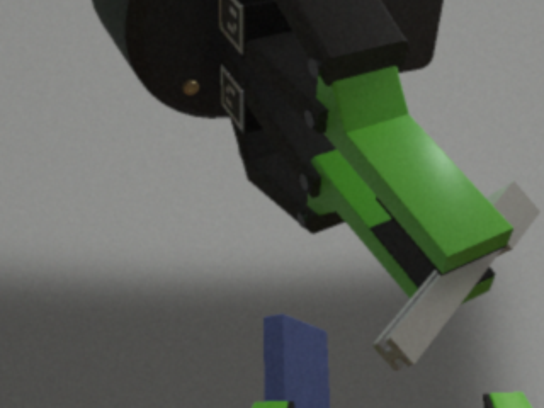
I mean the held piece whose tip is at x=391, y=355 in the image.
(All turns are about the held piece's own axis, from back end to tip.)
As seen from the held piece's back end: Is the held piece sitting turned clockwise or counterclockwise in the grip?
counterclockwise

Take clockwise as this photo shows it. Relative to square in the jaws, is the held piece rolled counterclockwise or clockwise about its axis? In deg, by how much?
29.5 deg clockwise

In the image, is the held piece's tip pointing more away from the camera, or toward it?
toward

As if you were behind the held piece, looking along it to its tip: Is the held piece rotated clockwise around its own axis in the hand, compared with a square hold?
no

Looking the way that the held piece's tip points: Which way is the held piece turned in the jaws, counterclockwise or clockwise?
counterclockwise
